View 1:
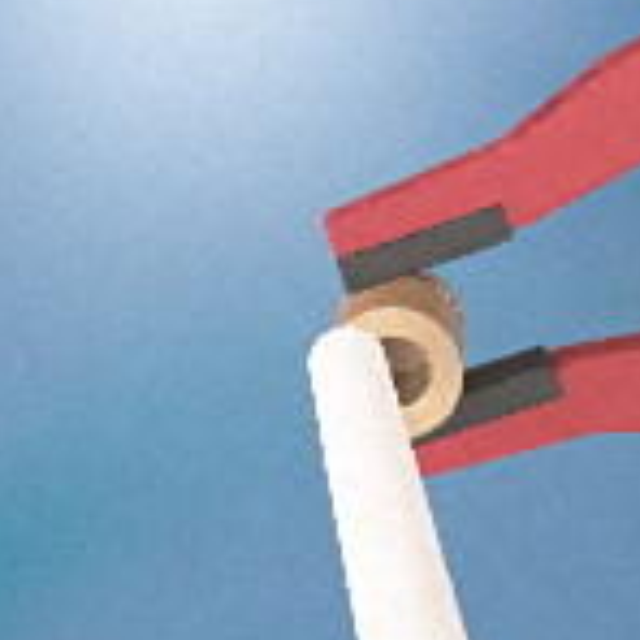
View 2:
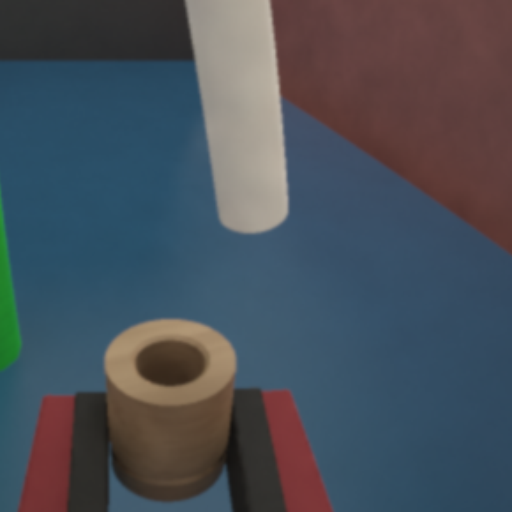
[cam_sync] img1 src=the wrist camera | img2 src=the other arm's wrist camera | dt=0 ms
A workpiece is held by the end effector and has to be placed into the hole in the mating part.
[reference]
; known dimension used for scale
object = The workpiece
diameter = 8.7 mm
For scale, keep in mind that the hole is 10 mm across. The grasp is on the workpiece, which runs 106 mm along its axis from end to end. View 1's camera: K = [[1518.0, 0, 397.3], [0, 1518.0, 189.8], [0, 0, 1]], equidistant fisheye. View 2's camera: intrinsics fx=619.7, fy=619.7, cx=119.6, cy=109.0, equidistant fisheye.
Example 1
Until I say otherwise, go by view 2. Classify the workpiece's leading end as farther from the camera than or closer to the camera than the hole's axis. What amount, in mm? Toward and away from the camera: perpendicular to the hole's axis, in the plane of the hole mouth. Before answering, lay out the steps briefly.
View 2: tip at (253, 210), hole at (170, 359)
View 1: tip at (347, 361), hole at (392, 375)
Let g be the gap along the axis, d the offset away from view 2's camera, and s the offset to the right in view 2
s ≈ 10.0 mm
In view 2 it looks 18.3 mm out along the axis: 0.74 g + 0.67 d - 0.05 s = 18.3
In view 1 it looks -5.4 mm across the axis (right is positive): -0.95 d - 0.31 s = -5.4
Solving: g = 23.2 mm, d = 2.4 mm
=> 2.4 mm farther
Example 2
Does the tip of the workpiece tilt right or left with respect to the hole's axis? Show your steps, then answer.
Tip at (253, 210)
20 mm back along its center line: (236, 63)
If it were straight, that would be at (261, 53)
The difference has a component of 25.8 px left
At about 8.93 px/mm, that's 25.8 / 8.93 = 2.9 mm
Its tail end leans asin(2.9 / 20) = 8° that way, so its tip points right
=> Right
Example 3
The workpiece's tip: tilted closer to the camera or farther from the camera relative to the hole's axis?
Farther
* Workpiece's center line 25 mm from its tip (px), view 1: (371, 466)
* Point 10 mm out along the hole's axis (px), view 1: (388, 400)
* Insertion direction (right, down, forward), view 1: [0.05, -0.21, 0.98]
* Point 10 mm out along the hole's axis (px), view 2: (171, 303)
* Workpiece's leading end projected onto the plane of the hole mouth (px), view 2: (241, 351)
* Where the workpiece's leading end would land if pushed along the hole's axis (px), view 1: (361, 305)
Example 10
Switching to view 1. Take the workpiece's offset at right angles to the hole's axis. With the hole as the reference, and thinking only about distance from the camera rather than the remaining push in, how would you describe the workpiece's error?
Closer to the camera than the target
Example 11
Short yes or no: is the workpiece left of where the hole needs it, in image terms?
Yes
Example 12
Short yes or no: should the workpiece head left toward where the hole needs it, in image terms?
No
